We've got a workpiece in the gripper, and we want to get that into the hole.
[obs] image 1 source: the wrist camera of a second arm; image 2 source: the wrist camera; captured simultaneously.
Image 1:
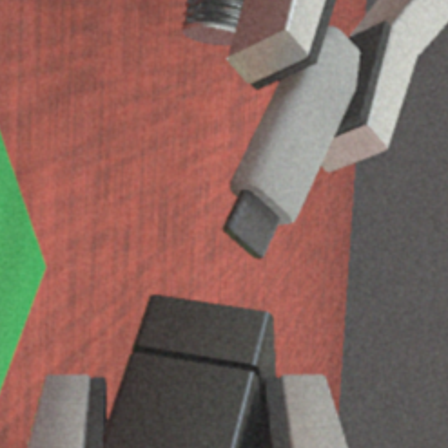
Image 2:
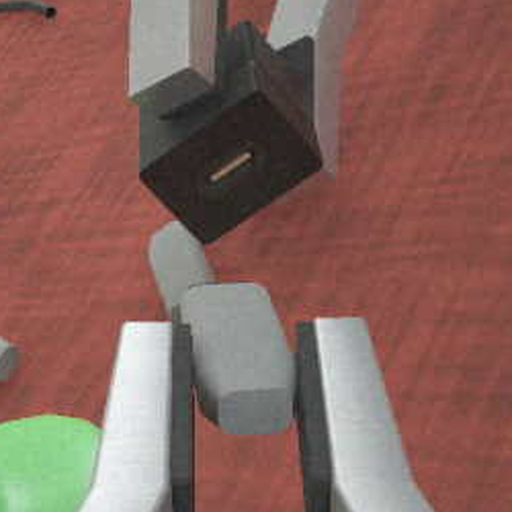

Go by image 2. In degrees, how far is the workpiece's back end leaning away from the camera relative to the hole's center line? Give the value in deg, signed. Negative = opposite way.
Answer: -16
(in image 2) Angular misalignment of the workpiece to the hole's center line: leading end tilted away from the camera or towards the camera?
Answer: away
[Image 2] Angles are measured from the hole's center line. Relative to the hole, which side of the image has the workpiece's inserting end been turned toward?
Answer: Left
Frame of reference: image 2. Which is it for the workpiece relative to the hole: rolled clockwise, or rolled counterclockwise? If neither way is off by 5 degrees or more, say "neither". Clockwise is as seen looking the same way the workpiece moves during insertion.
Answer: clockwise
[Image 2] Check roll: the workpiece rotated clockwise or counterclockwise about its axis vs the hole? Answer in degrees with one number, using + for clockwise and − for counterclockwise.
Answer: 37
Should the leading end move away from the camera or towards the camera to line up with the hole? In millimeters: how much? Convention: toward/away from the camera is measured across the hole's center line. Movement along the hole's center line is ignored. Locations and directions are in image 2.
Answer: 4.0 mm towards
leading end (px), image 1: (242, 244)
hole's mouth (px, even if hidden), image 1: (215, 354)
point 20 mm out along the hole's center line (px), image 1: (247, 239)
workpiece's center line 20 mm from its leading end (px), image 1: (294, 134)
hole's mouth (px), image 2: (230, 169)
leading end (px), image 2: (219, 291)
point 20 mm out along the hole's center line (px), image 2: (240, 249)
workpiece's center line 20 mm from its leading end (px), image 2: (236, 347)
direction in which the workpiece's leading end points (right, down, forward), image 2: [-0.09, -0.18, 0.98]
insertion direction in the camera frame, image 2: [-0.04, -0.46, 0.89]
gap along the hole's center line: 23.0 mm
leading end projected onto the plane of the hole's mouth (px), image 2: (210, 196)
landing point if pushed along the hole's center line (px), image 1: (205, 373)
